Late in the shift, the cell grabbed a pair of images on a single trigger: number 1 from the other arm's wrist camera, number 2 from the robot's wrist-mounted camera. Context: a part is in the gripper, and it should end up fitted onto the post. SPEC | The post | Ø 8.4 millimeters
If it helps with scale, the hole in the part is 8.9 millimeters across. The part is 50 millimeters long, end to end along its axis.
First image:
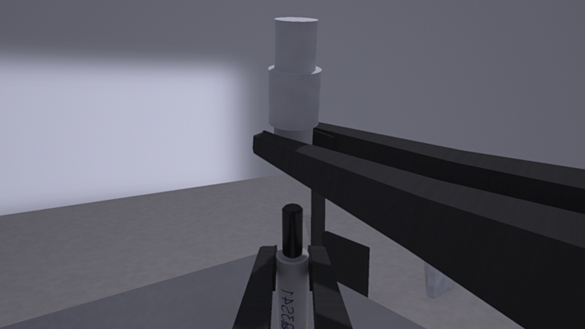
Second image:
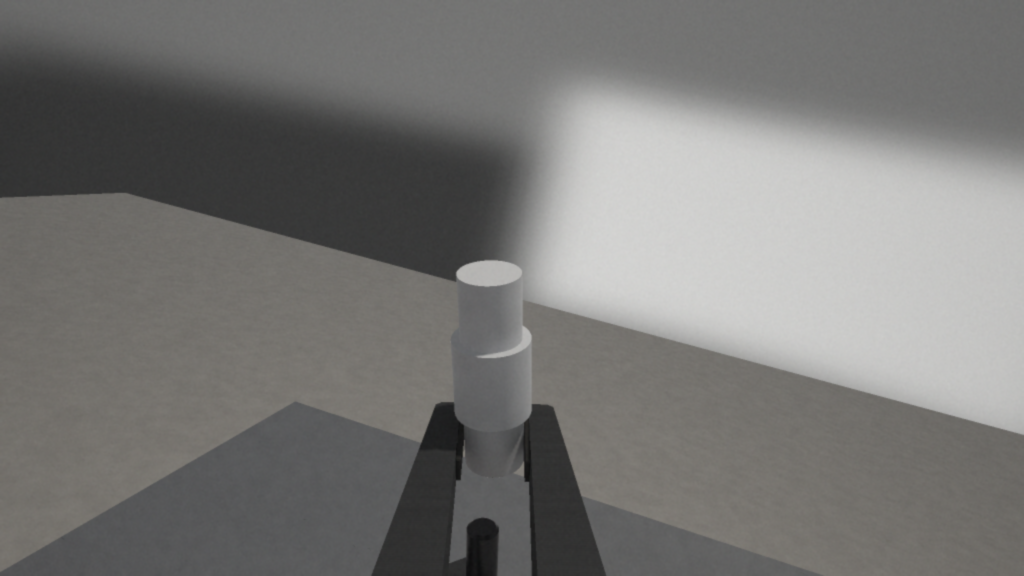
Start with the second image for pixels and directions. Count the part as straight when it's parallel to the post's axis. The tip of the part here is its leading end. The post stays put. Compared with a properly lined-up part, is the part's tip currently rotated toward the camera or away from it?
The tip is rotated 3.8° away from the camera.
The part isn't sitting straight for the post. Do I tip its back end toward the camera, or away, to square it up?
Away
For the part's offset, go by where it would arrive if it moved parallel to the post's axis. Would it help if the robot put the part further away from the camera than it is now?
No
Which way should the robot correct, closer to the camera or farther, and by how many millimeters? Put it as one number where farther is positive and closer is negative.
-1.8 mm
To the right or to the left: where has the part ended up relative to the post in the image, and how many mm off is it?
To the right, 2.5 mm
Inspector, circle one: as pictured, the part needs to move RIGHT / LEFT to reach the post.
Left
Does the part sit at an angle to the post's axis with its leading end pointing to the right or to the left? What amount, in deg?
Right, 2.7°
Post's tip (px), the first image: (292, 207)
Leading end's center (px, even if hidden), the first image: (292, 158)
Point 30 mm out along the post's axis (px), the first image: (292, 134)
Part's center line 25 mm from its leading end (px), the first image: (294, 94)
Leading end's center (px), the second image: (494, 458)
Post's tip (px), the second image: (482, 526)
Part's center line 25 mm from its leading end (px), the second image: (492, 372)
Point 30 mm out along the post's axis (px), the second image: (485, 425)
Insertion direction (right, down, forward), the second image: [-0.03, 0.94, 0.35]
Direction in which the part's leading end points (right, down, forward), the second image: [0.01, 0.91, 0.41]
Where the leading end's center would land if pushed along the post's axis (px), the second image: (492, 522)
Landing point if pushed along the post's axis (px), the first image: (292, 203)
